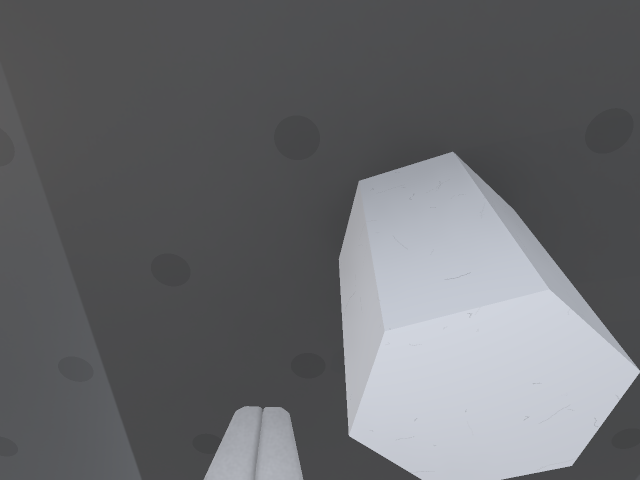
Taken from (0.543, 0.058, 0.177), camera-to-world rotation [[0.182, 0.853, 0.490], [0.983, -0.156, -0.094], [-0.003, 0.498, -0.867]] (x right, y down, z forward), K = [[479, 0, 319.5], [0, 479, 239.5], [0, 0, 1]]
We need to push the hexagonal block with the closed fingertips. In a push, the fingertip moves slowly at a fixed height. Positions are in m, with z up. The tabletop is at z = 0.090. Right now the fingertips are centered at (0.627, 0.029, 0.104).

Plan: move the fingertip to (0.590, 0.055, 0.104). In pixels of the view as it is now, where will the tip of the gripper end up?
(353, 263)

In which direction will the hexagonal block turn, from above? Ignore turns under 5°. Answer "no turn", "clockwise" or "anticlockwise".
clockwise

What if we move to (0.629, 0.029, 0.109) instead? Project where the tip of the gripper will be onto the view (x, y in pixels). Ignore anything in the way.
(262, 442)
